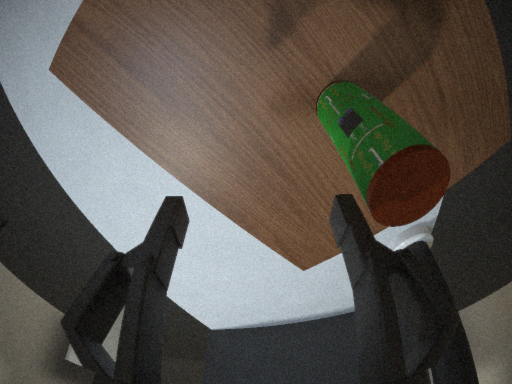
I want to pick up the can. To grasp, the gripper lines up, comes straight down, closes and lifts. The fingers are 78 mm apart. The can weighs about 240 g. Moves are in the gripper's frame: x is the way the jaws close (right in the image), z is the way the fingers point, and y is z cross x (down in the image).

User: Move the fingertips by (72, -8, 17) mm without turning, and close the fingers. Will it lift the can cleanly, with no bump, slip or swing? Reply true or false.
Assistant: true
